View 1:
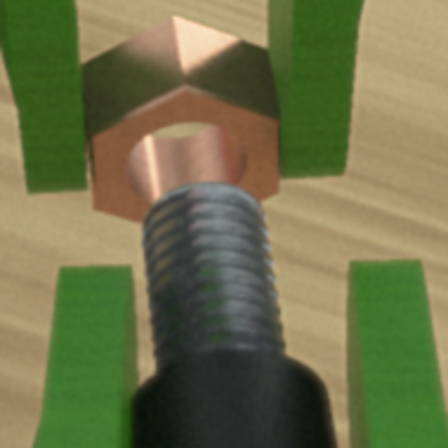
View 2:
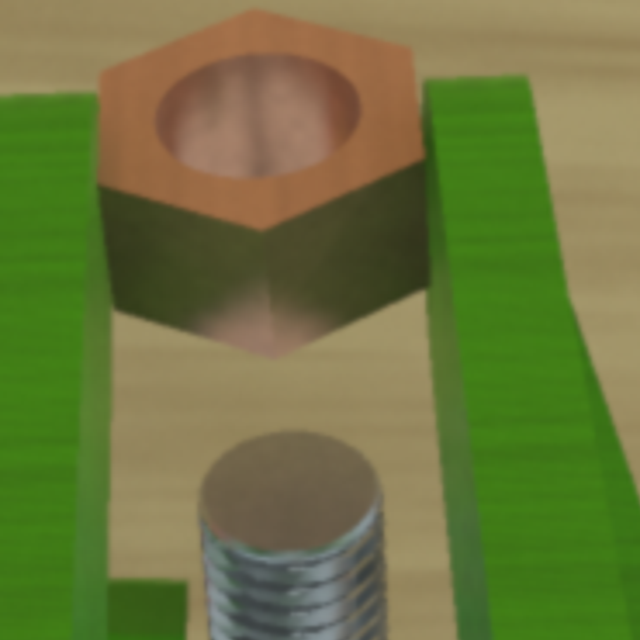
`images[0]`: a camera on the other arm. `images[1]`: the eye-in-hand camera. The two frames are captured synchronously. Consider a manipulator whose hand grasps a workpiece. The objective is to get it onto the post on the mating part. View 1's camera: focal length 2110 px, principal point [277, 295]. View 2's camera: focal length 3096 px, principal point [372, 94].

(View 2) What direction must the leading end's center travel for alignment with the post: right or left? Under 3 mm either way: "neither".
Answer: neither
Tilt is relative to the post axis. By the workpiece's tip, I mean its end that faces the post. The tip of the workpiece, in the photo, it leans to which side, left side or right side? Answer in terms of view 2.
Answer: right
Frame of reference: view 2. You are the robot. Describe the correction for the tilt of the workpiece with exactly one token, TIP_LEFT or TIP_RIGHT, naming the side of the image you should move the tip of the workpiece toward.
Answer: TIP_LEFT
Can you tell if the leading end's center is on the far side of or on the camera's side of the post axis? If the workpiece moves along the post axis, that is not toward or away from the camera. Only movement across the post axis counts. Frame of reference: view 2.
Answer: Far side
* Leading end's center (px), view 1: [186, 166]
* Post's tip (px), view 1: [202, 221]
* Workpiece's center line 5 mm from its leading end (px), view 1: [179, 124]
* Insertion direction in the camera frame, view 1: [0.12, 0.76, -0.64]
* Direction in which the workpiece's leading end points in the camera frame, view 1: [0.15, 0.76, -0.64]
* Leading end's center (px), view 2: [270, 245]
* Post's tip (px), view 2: [289, 489]
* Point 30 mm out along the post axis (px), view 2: [260, 20]
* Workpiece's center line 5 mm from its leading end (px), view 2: [263, 168]
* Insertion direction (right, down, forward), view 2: [0.03, 0.80, 0.59]
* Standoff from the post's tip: 11.7 mm
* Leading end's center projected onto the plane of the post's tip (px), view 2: [281, 413]
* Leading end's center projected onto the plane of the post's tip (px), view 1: [200, 271]
